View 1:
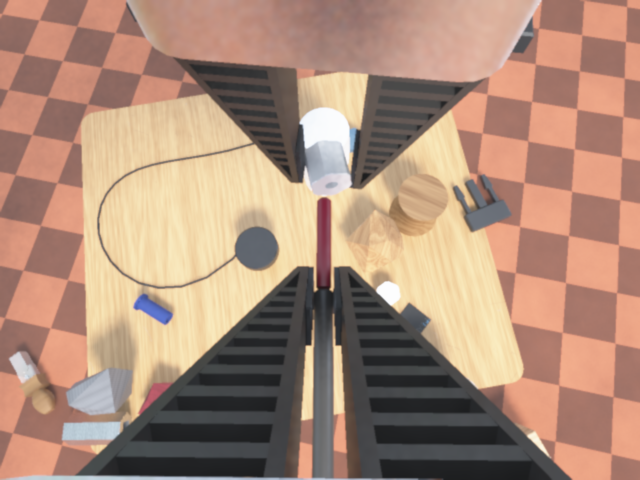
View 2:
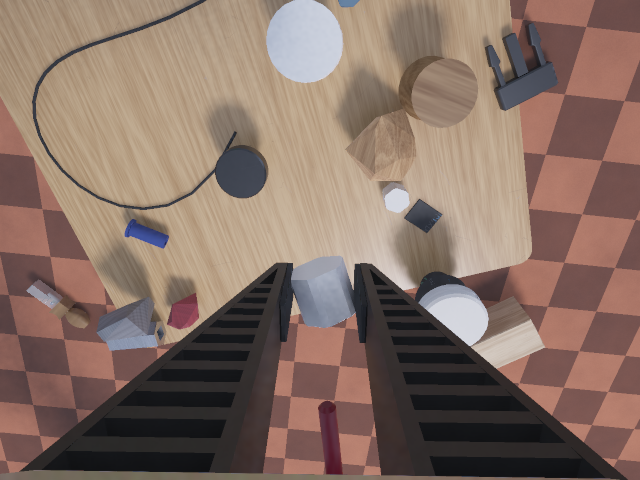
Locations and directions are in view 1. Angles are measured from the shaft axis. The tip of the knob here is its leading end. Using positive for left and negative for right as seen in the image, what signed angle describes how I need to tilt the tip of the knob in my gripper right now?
12°
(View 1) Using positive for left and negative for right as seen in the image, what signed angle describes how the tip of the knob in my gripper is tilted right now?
-12°
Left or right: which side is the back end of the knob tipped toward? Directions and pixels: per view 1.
Left
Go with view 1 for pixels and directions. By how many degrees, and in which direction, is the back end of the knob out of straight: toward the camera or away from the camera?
3°, away from the camera
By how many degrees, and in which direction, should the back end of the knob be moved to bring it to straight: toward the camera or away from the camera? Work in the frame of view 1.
3°, toward the camera
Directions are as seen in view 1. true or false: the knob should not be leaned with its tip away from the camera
false
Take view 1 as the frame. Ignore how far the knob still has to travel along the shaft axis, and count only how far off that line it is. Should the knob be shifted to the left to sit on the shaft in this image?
Yes
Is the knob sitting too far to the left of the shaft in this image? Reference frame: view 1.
No
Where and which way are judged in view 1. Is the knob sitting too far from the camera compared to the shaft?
Yes
